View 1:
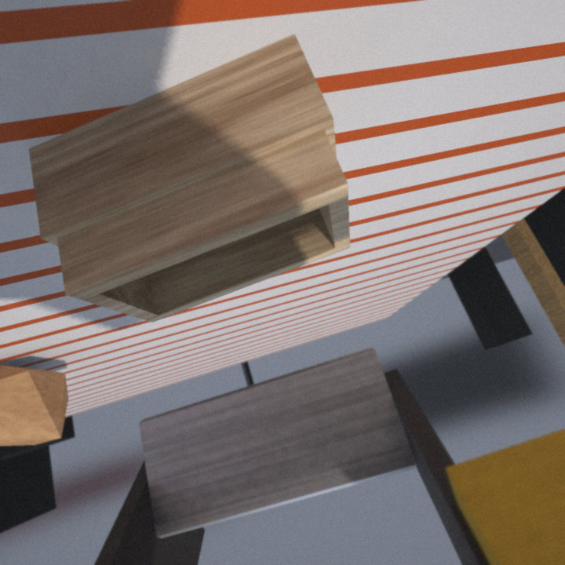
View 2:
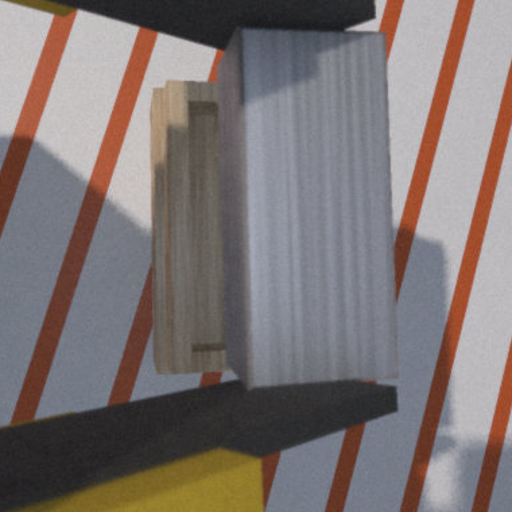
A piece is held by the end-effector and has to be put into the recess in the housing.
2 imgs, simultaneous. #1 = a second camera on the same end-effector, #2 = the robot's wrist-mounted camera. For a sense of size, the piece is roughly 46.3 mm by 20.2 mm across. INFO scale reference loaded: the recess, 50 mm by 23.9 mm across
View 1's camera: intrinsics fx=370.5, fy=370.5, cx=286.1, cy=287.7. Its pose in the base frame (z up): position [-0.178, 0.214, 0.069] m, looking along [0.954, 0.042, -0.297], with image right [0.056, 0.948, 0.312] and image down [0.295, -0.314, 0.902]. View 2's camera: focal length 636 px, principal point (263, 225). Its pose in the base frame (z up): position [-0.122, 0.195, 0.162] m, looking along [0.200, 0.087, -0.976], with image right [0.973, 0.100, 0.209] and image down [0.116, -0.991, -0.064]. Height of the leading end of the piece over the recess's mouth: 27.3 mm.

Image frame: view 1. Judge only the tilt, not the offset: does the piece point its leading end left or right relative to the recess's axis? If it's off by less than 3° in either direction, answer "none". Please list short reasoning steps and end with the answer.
Leading end at (265, 384)
20 mm back along its center line: (292, 487)
If it were straight, that would be at (295, 486)
The difference has a component of 3.7 px left
At about 5.23 px/mm, that's 3.7 / 5.23 = 0.7 mm
Its tail end leans asin(0.7 / 20) = 2° that way, so its leading end points right
So: none
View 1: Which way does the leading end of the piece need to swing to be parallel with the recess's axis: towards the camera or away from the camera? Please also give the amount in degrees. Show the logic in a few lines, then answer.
Leading end at (265, 384)
20 mm back along its center line: (292, 487)
If it were straight, that would be at (295, 486)
The difference has a component of 0.1 px away from the camera
At about 0.99 px/mm, that's 0.1 / 0.99 = 0.1 mm
Its tail end leans asin(0.1 / 20) = 0° that way
So: 0°
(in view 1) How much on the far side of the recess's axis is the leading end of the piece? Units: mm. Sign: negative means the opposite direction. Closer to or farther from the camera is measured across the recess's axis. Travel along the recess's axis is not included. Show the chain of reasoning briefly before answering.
Leading end at (265, 384), recess at (229, 268)
Gap along the axis ≈ 27.3 mm
Pushed straight in, it lands at (230, 269)
Its miss has a component of 0.7 px away from the camera
Scale that way ≈ 1.68 px/mm
Offset = 0.7 / 1.68 = 0.4 mm
So: 0.4
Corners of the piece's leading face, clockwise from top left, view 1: (142, 419), (370, 347), (368, 355), (187, 412)
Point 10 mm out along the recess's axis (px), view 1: (241, 308)
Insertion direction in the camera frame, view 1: [-0.31, -0.90, 0.30]
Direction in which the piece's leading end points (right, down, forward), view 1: [-0.28, -0.91, 0.30]
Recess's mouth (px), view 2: (248, 224)
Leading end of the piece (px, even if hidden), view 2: (283, 212)
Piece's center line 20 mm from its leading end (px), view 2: (319, 205)
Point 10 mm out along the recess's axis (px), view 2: (258, 220)
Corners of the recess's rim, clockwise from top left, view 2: (187, 100), (302, 104), (309, 345), (191, 352)
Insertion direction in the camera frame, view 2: [-0.21, 0.06, 0.98]
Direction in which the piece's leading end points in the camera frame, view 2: [-0.21, 0.03, 0.98]
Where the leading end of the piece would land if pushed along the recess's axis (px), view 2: (250, 224)
